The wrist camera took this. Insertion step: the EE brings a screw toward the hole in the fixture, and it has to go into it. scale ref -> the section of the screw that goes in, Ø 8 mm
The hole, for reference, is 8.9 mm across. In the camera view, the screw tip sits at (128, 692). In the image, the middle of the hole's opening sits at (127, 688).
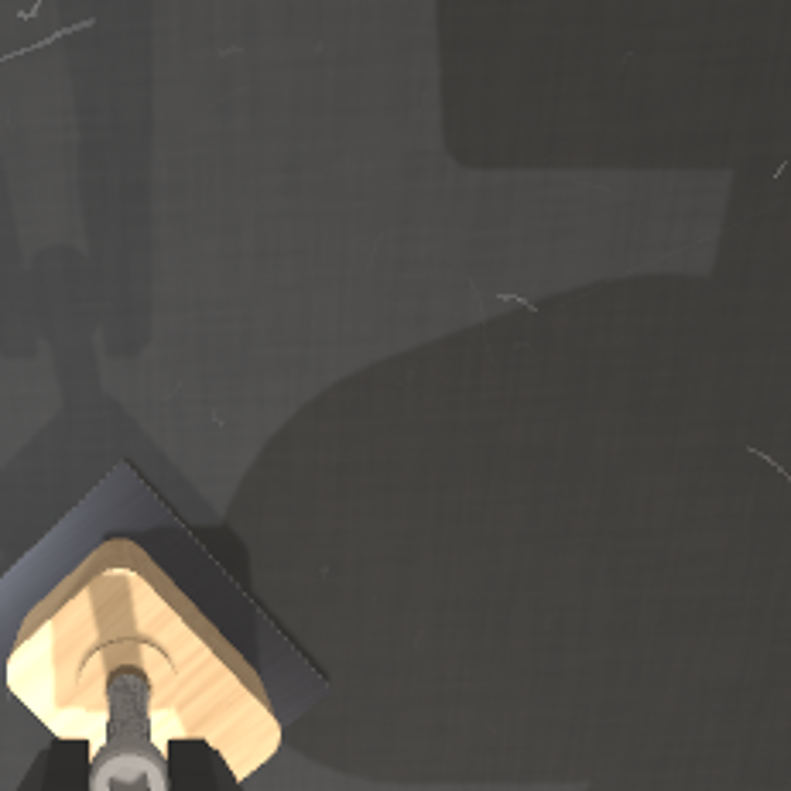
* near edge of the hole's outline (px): (127, 666)
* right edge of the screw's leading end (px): (147, 692)
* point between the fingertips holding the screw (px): (128, 756)
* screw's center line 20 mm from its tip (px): (128, 732)
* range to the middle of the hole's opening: 18.0 cm
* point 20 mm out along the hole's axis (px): (127, 727)
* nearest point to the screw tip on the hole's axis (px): (127, 691)
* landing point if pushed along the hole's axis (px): (128, 689)
